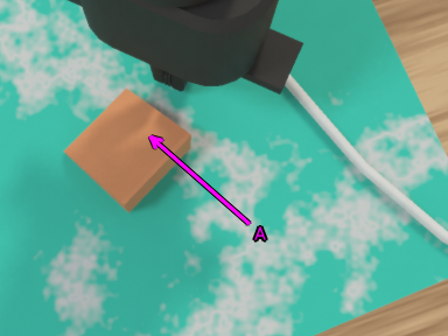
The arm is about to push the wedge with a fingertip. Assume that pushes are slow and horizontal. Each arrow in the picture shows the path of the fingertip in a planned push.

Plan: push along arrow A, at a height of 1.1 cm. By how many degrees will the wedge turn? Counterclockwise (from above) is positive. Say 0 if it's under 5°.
27
